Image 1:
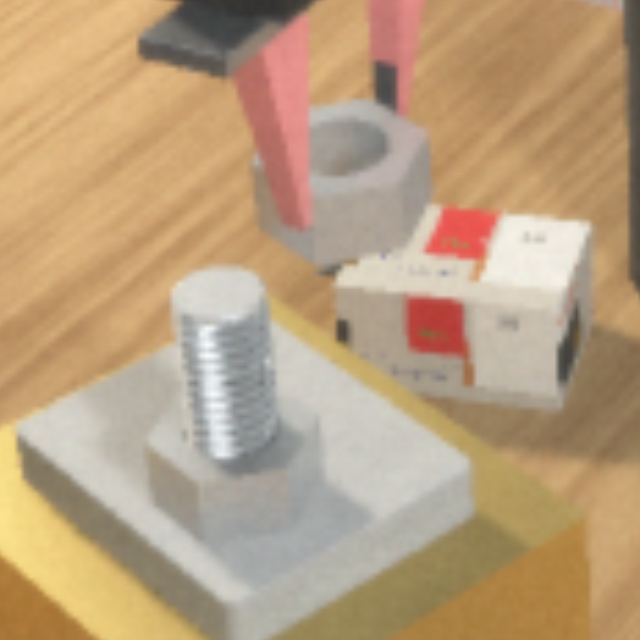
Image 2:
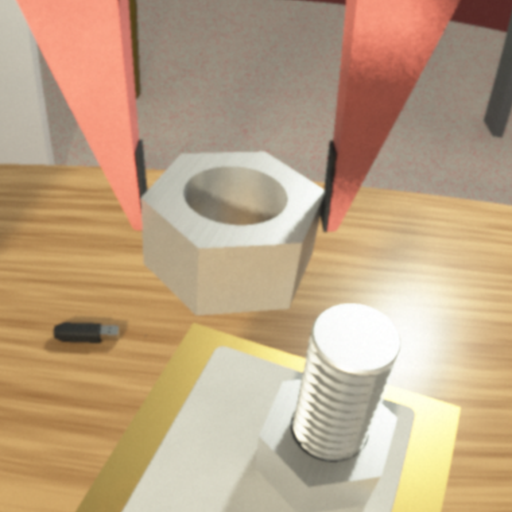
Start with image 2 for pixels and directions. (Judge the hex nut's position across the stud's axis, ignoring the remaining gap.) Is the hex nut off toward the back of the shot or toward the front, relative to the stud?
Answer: Toward the back
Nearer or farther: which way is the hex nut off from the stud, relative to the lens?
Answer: Farther
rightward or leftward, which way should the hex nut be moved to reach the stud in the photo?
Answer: rightward
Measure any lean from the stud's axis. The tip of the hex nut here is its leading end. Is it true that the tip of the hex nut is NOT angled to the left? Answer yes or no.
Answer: no
